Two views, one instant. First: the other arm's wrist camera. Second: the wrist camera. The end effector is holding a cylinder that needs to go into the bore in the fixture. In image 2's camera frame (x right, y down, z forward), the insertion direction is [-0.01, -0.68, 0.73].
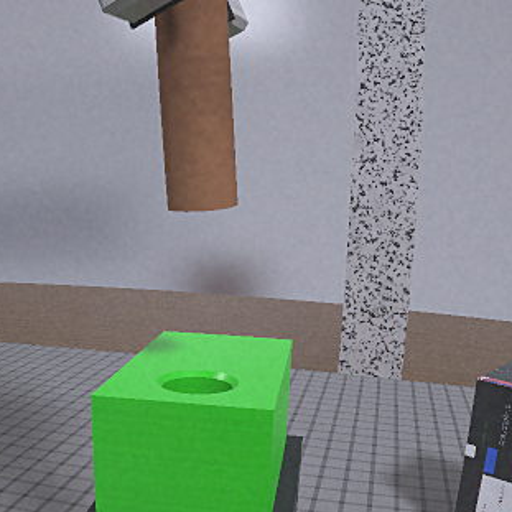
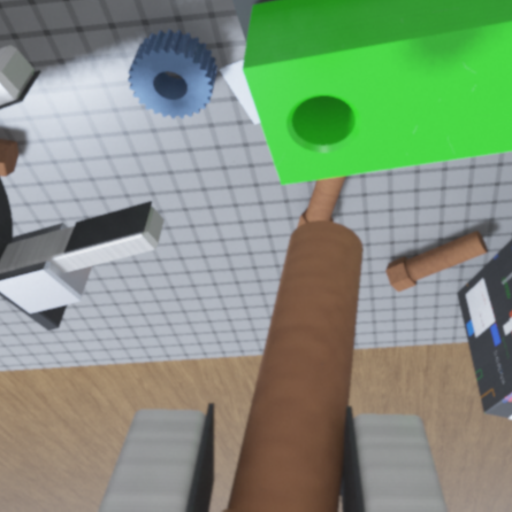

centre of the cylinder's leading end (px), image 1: x=202, y=206
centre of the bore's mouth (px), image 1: x=197, y=381
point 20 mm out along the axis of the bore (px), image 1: x=199, y=284
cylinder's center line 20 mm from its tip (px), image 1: x=196, y=103
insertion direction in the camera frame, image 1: [-0.04, 0.95, 0.31]
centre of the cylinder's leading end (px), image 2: x=326, y=246
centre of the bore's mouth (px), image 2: x=323, y=124
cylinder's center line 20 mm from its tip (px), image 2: x=310, y=343
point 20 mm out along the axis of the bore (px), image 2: x=325, y=186
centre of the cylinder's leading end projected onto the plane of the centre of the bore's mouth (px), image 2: x=323, y=125
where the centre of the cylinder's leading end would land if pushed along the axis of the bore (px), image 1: x=197, y=381

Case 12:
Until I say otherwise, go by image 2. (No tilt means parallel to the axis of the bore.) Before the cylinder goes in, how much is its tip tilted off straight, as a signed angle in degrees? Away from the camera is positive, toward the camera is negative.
+3°

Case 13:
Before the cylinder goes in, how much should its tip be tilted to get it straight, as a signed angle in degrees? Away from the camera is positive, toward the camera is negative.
-3°

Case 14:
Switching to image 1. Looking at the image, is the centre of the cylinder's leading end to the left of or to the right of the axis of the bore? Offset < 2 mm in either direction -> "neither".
neither
